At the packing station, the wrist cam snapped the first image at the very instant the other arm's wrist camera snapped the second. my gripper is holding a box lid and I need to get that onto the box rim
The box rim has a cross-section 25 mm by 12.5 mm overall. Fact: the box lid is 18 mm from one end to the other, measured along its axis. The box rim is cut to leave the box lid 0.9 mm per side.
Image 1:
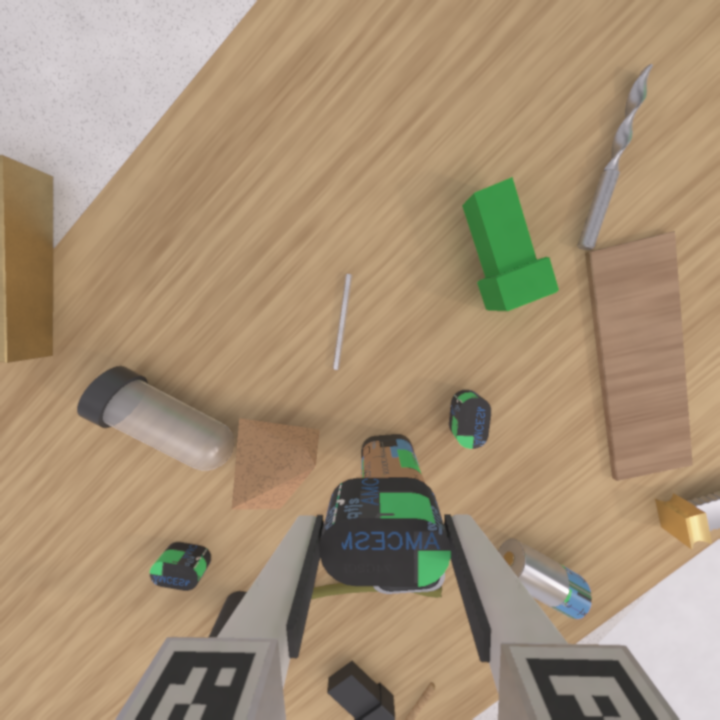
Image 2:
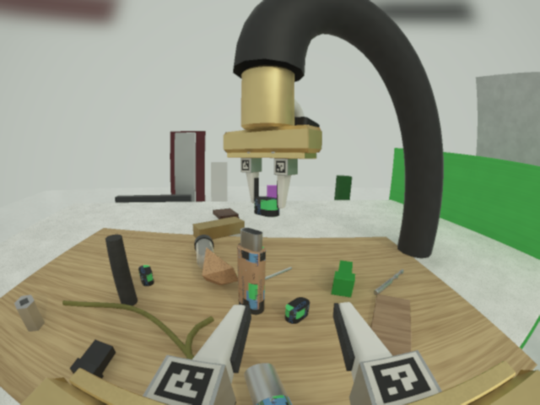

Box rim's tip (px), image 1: (407, 576)
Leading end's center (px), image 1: (382, 505)
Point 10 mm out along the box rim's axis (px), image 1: (412, 603)
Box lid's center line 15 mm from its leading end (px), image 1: (383, 544)
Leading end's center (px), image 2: (266, 214)
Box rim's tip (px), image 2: (251, 231)
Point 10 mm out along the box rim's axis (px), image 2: (251, 221)
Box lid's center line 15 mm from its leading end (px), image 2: (266, 200)
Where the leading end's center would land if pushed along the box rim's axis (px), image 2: (266, 222)
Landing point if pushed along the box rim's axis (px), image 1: (380, 487)
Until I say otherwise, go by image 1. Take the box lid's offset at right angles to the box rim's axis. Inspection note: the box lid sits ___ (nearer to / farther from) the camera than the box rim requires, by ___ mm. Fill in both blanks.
Nearer to, 33.5 mm
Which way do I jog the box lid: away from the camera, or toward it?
away
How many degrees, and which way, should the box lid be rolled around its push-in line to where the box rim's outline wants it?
2.8° counterclockwise.
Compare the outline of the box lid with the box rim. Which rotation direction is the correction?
Counterclockwise
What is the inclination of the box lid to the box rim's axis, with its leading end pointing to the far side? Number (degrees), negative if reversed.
-0.5
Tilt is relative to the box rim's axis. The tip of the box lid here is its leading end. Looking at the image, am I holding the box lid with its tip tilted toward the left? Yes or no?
No
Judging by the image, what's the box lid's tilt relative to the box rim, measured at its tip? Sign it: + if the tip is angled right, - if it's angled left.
2.4°
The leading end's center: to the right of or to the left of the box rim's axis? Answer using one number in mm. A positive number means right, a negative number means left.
-4.7
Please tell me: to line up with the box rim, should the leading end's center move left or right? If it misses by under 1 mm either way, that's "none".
Right
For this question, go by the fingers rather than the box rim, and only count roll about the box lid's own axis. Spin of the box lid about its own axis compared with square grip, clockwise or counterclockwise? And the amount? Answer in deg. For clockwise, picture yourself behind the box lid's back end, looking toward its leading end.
0.0°
